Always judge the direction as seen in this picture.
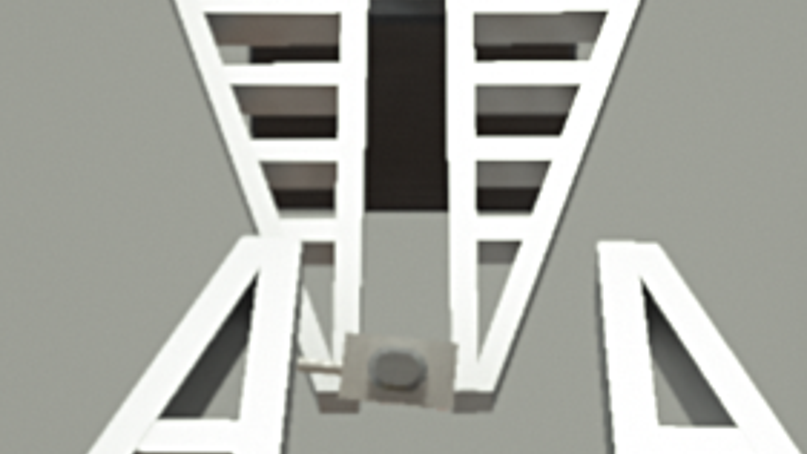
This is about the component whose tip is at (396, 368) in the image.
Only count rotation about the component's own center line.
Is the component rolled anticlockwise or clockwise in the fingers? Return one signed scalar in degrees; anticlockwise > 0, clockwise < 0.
-6
